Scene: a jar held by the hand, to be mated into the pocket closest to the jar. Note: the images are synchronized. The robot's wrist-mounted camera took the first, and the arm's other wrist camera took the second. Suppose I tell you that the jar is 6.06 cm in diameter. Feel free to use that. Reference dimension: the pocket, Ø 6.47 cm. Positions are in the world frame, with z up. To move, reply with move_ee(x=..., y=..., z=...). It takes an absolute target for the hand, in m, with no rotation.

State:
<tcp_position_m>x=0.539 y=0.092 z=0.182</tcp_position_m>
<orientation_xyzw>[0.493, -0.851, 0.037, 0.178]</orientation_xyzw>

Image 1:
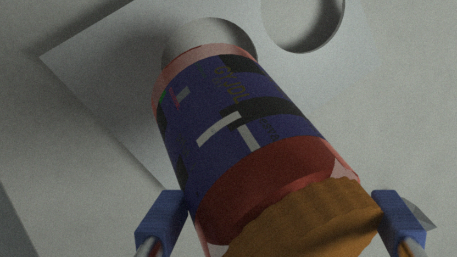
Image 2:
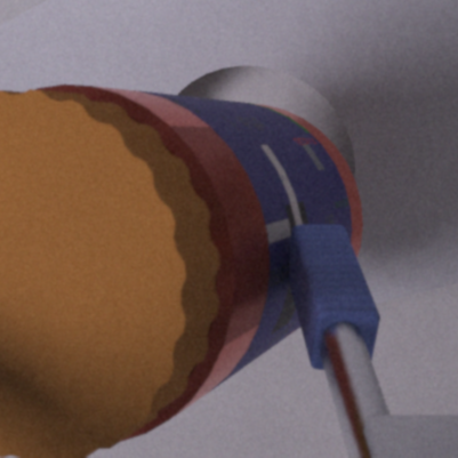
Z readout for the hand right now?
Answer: 0.182 m
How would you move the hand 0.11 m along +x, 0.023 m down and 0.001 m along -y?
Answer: move_ee(x=0.649, y=0.091, z=0.159)
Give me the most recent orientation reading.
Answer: [0.493, -0.851, 0.037, 0.178]
